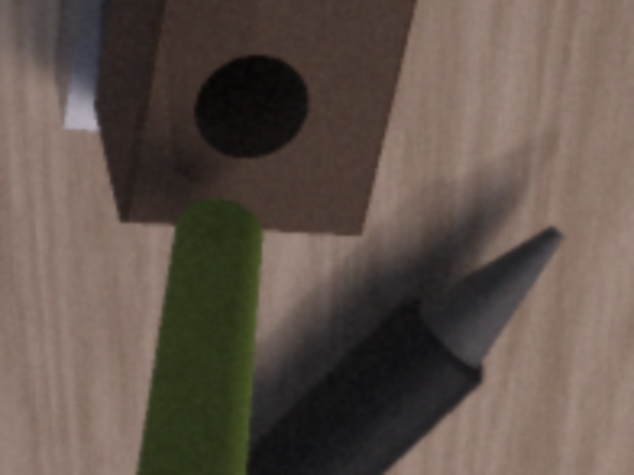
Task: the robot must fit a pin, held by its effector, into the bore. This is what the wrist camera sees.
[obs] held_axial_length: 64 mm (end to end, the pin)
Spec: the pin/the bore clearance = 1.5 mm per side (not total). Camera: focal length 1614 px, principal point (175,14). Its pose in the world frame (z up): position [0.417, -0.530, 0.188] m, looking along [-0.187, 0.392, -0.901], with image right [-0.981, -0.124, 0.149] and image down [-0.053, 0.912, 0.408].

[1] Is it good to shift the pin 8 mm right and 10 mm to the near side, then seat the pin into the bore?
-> No. Swing the pin's rear end 14 deg right, pivoting on its tip. Then make that move, and slide it straight in.

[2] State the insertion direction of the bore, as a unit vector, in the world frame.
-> [0.00, 0.00, -1.00]

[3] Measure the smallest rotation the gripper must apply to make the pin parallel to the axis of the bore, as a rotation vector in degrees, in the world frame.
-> [6, -13, 0]

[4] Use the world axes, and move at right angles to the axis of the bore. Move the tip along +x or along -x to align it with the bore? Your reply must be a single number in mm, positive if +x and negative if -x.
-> -3

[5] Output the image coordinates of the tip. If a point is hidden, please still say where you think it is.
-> (218,232)

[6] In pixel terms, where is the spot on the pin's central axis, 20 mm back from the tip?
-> (204,358)

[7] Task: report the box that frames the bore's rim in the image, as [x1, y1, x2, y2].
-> [194, 54, 309, 158]

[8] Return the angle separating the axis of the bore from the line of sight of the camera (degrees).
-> 30 deg

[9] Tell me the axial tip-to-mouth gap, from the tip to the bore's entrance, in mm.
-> 5 mm

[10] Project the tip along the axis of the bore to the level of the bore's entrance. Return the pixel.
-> (210,205)

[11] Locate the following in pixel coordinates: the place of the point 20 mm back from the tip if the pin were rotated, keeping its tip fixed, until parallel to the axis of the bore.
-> (256,345)
